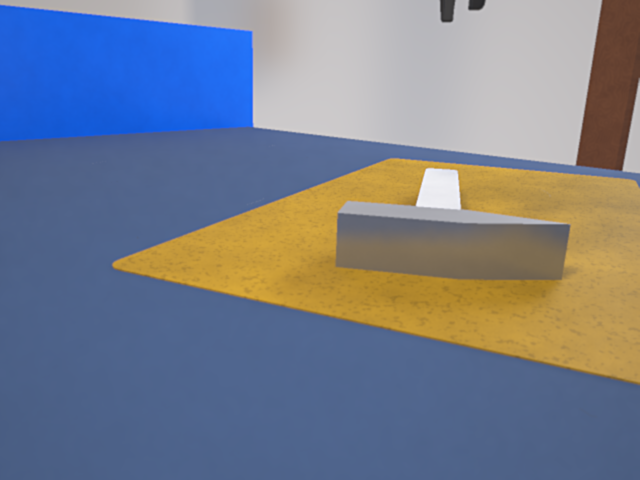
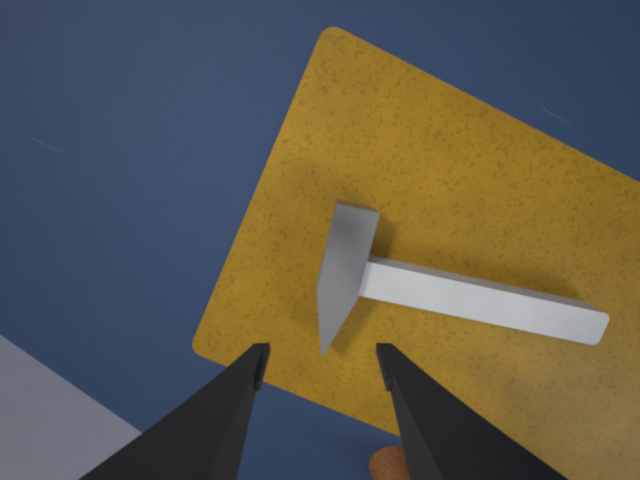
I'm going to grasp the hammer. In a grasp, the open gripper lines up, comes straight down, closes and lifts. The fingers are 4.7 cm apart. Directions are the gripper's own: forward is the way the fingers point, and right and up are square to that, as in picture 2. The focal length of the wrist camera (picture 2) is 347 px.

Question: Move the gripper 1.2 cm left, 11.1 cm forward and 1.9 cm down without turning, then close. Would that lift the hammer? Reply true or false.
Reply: false

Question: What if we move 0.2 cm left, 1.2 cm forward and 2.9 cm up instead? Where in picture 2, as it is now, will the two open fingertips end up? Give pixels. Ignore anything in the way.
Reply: (268, 276) and (369, 276)

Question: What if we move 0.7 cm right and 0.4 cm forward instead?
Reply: (286, 341) and (388, 341)

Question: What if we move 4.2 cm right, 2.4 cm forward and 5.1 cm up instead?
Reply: (360, 223) and (459, 223)

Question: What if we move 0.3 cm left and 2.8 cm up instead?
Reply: (261, 288) and (370, 288)
